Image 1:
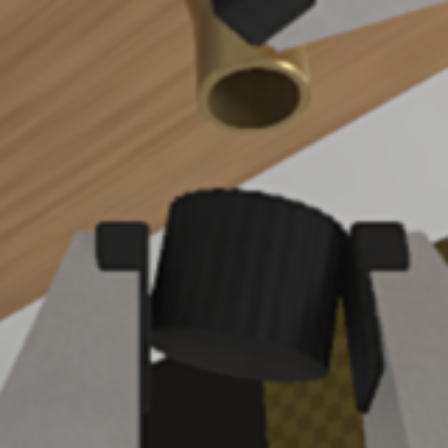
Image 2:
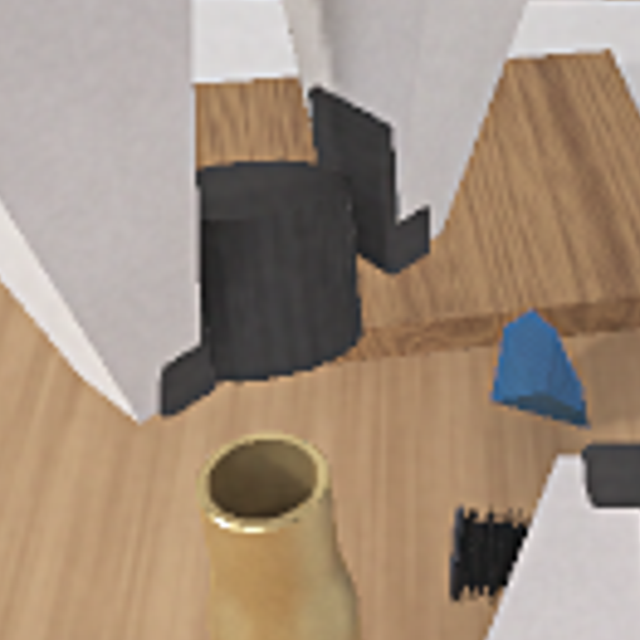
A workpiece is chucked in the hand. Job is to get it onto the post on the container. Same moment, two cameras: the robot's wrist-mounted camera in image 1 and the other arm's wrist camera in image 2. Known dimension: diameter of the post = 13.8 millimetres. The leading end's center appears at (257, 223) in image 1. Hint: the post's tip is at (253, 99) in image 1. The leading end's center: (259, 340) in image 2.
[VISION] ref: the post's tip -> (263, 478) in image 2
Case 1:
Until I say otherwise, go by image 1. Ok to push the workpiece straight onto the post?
No. Swing the workpiece's back end 13.9° to the right and 14.4° nearer to the camera, pivoting on its leading end. Shift the workpiece 1 mm to the right and 2 mm further from the camera. Then guide it straight on.
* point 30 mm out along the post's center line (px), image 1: (273, 318)
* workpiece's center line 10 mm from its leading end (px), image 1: (241, 312)
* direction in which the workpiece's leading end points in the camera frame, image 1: [0.20, -0.90, 0.38]
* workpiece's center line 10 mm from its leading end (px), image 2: (246, 238)
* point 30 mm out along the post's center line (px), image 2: (226, 247)
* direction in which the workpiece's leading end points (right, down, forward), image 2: [0.05, 0.93, 0.38]
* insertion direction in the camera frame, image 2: [-0.02, 0.75, 0.66]
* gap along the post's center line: 19 mm
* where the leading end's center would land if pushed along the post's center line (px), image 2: (279, 480)
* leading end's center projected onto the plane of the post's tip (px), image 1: (246, 91)

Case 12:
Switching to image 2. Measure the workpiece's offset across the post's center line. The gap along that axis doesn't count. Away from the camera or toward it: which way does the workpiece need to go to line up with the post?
away

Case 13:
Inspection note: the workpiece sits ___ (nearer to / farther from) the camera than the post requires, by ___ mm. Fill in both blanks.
Nearer to, 1 mm
